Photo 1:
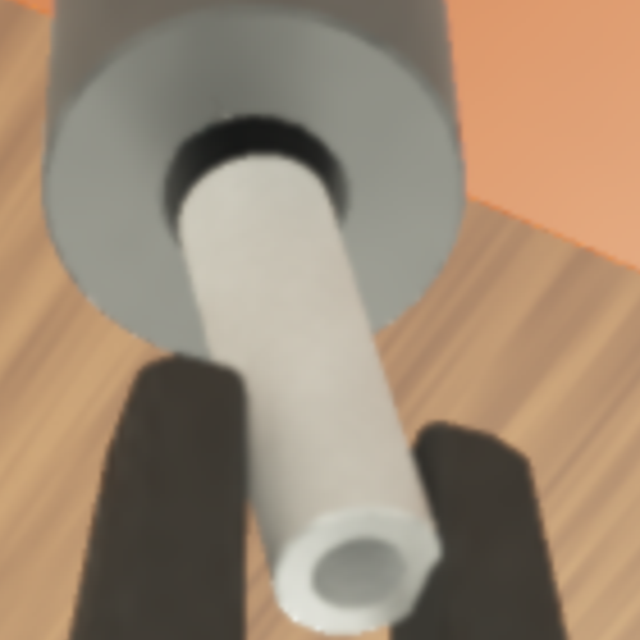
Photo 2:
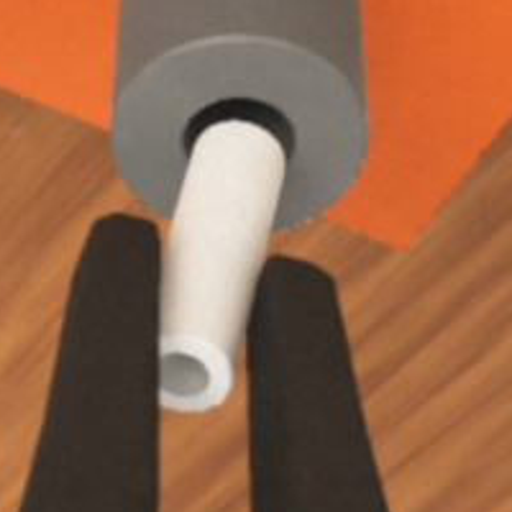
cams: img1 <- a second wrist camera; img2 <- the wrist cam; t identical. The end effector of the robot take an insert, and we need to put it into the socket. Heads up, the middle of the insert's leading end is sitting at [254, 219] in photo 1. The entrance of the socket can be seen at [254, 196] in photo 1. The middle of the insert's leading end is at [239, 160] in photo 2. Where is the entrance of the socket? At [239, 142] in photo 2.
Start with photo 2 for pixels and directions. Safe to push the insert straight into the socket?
No. Tilt the insert's rear end 9° right and 4° to the far side, pivoting on its tip. Then push it straight in.
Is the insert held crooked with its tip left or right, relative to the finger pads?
right
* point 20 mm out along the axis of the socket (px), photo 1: [259, 425]
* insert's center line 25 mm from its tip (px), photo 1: [348, 542]
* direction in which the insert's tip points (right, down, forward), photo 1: [-0.18, -0.66, 0.73]
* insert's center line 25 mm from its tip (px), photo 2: [186, 355]
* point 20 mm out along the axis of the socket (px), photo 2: [239, 308]
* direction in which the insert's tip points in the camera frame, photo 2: [0.17, -0.65, 0.74]
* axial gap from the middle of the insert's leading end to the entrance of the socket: 0.002 m
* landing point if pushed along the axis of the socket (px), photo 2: [239, 142]
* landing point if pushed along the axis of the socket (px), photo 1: [254, 196]
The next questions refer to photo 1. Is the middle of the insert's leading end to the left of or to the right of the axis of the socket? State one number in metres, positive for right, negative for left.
0.000
